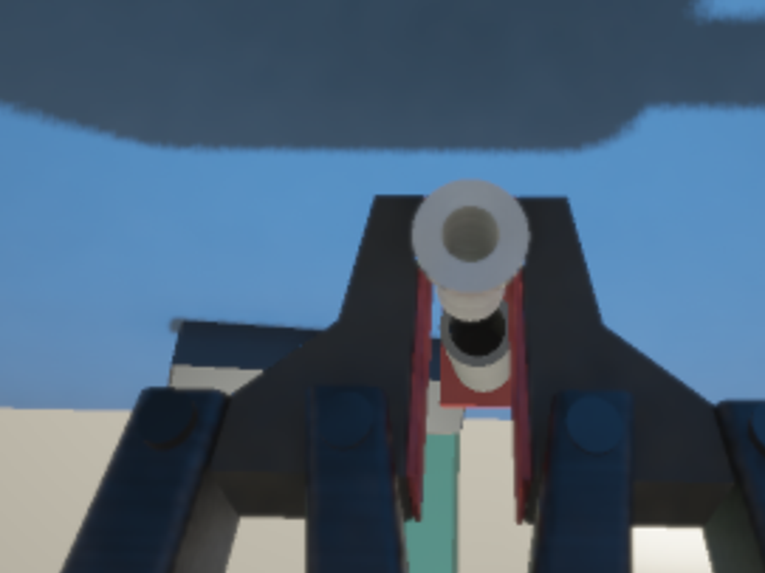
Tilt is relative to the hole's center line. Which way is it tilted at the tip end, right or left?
left
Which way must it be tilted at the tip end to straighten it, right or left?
right
